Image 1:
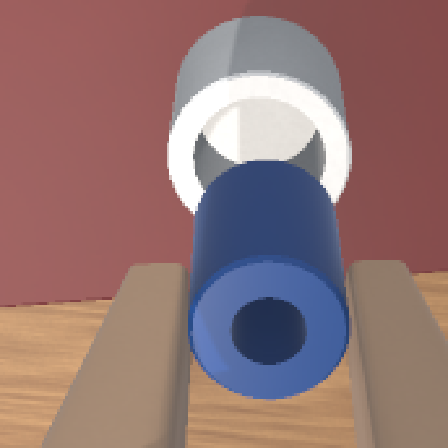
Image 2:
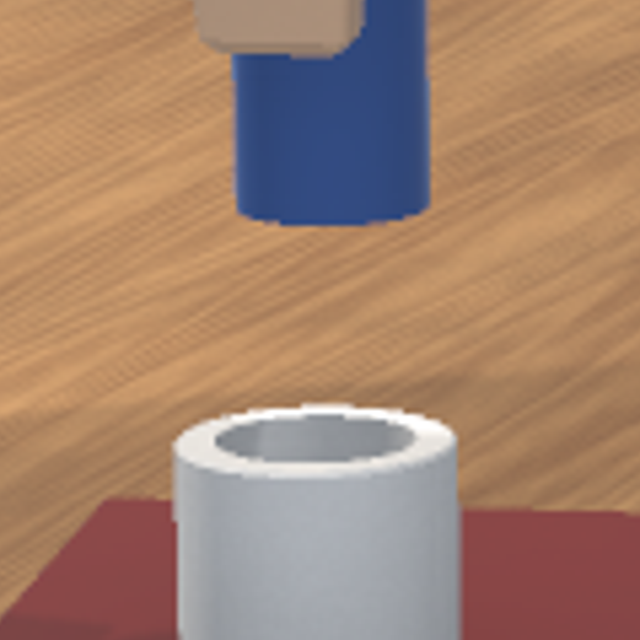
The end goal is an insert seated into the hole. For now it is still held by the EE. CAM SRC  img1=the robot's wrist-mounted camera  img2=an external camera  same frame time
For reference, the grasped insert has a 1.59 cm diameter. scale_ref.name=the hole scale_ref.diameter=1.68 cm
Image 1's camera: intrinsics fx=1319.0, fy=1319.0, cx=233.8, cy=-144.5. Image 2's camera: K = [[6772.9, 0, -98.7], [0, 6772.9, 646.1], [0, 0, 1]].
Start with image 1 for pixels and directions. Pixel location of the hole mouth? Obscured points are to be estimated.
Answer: (259, 158)

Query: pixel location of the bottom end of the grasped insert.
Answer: (265, 224)

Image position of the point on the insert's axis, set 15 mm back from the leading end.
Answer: (268, 301)

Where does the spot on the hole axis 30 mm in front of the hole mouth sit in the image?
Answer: (261, 291)

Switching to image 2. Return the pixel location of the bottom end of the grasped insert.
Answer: (333, 205)

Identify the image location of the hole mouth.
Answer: (315, 438)

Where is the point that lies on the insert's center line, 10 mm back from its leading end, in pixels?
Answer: (330, 85)

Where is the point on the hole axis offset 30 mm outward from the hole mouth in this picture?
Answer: (308, 81)

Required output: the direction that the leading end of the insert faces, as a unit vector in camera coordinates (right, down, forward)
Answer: [0.04, 0.96, 0.27]

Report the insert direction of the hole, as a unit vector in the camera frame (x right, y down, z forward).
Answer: [0.03, 0.96, 0.27]

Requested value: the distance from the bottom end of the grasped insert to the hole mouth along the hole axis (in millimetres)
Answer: 19.9

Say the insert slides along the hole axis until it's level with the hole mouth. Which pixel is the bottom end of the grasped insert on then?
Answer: (337, 441)

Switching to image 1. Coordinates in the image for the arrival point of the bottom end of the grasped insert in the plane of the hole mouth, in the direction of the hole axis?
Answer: (263, 143)

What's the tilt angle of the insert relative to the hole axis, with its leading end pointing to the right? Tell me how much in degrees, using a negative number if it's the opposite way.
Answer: 0

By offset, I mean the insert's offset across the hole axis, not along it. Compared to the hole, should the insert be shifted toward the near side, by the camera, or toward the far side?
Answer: Toward the far side, 2.0 mm.

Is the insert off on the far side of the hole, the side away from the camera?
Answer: No

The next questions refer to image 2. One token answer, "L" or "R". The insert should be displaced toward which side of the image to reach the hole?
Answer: L
